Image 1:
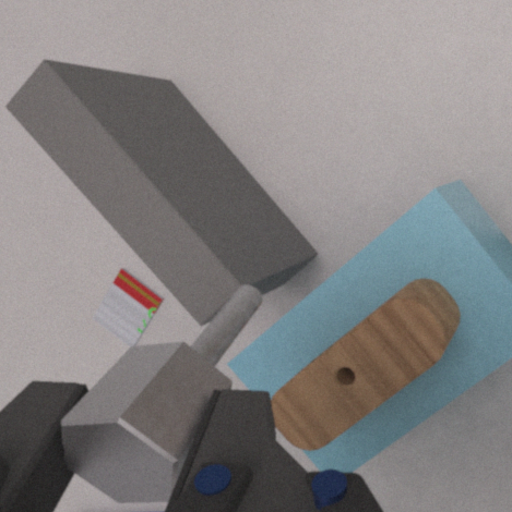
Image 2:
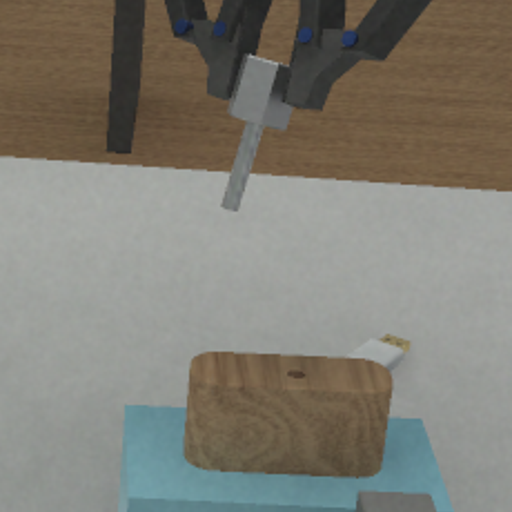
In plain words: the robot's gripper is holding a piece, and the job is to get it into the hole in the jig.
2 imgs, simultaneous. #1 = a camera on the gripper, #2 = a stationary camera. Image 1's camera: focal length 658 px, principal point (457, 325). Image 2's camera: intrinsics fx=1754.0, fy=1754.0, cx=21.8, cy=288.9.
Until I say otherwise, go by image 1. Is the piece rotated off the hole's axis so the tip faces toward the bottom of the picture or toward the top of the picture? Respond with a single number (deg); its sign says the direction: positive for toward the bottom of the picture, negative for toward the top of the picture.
-20
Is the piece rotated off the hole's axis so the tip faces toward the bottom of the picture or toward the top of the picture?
Up
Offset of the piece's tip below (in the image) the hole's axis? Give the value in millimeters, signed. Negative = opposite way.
-42
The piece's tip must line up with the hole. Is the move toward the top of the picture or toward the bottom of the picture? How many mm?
Down, 42 mm
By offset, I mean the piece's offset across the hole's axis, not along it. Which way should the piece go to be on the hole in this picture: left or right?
left
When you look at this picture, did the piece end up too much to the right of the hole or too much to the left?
right
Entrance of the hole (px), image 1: (345, 376)
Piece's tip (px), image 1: (249, 296)
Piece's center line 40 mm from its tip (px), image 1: (139, 437)
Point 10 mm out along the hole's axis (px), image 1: (335, 387)
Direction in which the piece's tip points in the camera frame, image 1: [0.16, -0.57, 0.81]
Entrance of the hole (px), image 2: (296, 373)
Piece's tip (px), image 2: (229, 209)
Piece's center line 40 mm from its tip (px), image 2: (268, 80)
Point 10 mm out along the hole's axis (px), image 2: (299, 346)
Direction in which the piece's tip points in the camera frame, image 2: [-0.27, 0.95, 0.18]
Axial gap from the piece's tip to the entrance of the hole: 69 mm
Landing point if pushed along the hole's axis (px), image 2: (210, 411)
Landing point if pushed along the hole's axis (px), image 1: (353, 245)
